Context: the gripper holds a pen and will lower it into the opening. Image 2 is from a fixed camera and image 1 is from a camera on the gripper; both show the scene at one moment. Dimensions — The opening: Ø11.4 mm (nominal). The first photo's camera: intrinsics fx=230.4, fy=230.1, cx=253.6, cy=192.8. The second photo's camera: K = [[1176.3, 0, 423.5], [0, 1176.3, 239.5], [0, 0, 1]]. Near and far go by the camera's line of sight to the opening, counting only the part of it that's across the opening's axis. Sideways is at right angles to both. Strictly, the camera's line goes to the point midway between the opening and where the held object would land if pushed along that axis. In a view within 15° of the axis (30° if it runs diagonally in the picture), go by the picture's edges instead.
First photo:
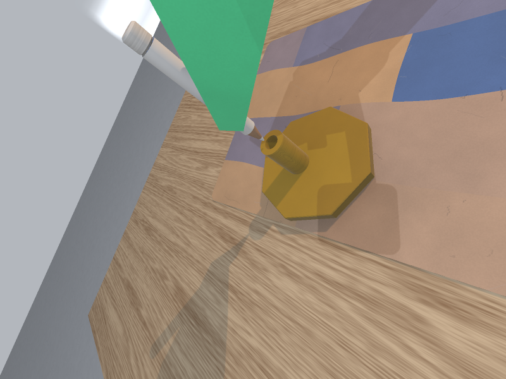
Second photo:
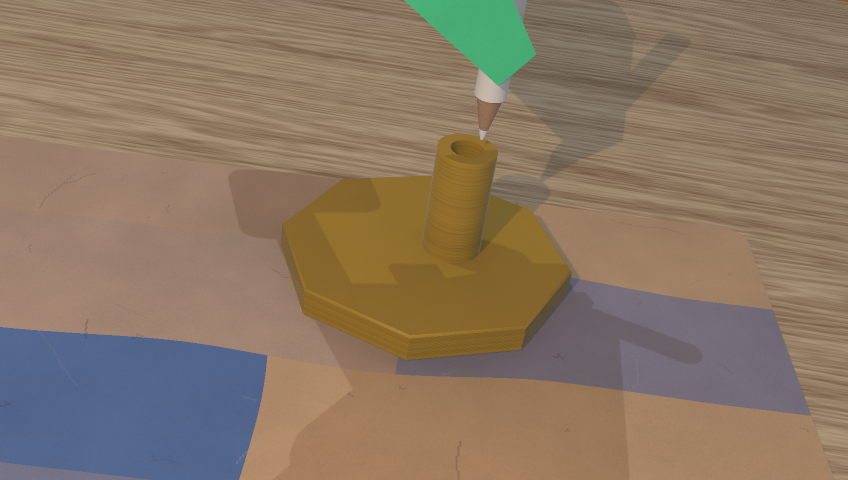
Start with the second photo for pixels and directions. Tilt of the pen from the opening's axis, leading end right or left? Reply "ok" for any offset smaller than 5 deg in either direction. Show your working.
Leading end at (481, 139)
20 mm back along its center line: (492, 85)
If it were straight, that would be at (491, 84)
The difference has a component of 1.1 px right
At about 3.14 px/mm, that's 1.1 / 3.14 = 0.4 mm
Its back end leans asin(0.4 / 20) = 1° that way, so its leading end points left
Answer: ok
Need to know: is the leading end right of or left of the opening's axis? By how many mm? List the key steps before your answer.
Leading end at (481, 139), opening at (467, 148)
Gap along the axis ≈ 3.9 mm
Pushed straight in, it lands at (479, 149)
Its miss has a component of 12.1 px right
Scale that way ≈ 3.03 px/mm
Offset = 12.1 / 3.03 = 4.0 mm
Answer: right, 4.0 mm
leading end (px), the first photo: (263, 140)
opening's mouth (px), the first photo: (271, 142)
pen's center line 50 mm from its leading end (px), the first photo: (210, 97)
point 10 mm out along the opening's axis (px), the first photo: (262, 135)
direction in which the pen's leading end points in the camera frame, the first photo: [0.64, 0.34, 0.68]
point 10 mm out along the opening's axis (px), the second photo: (472, 122)
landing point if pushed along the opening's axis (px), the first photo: (266, 142)
